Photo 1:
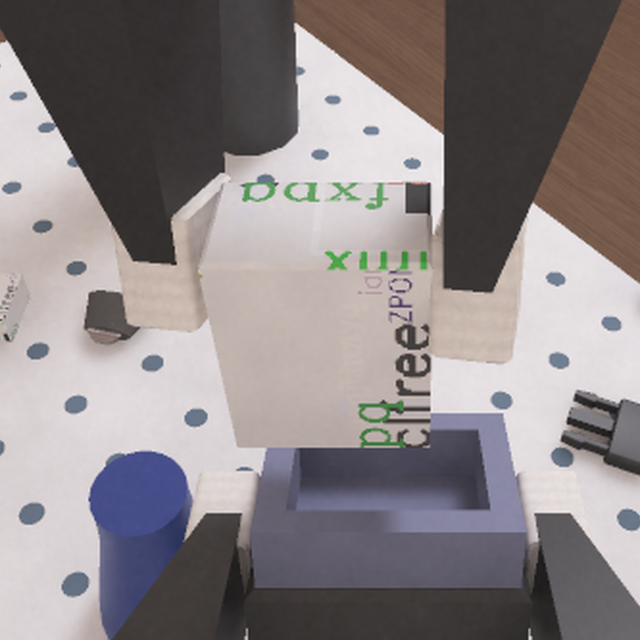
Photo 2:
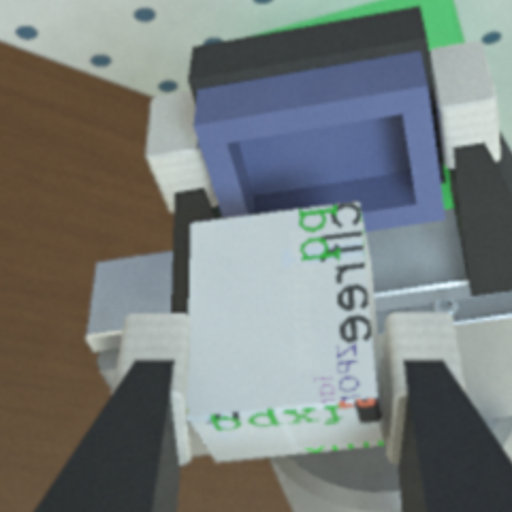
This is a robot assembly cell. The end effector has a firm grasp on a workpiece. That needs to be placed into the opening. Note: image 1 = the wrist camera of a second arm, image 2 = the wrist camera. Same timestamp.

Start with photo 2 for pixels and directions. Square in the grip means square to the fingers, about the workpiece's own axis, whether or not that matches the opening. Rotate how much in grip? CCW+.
-9.8°
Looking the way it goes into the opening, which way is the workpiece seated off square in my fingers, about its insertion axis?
Counterclockwise
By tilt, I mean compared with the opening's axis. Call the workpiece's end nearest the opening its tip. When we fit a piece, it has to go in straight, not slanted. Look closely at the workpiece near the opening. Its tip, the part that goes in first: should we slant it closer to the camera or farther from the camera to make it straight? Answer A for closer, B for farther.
B
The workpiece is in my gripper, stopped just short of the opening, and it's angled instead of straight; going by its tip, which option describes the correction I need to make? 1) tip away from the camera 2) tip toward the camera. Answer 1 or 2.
1
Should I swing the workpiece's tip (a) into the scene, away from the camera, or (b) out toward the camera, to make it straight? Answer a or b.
a
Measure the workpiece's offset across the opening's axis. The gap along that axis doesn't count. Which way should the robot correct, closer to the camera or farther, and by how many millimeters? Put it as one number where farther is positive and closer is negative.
-2.9 mm
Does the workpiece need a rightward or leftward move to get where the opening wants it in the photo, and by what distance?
Rightward, 6.9 mm
